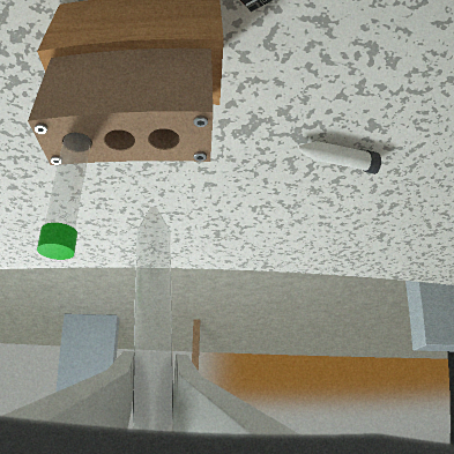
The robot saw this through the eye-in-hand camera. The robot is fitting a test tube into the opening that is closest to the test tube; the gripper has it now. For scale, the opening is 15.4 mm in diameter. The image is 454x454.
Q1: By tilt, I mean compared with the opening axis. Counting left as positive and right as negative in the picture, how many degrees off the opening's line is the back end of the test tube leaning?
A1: -3.3°
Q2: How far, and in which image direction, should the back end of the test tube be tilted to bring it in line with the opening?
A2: 3.3° to the left
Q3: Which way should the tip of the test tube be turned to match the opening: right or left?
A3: Right
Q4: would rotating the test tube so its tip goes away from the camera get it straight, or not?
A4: no
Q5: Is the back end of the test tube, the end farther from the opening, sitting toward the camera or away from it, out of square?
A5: Toward the camera
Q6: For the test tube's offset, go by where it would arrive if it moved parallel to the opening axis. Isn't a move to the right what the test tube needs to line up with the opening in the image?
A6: Yes
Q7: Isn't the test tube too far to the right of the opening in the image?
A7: No
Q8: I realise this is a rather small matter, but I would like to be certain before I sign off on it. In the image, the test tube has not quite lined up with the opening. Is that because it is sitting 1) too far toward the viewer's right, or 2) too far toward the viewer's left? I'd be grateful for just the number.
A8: 2
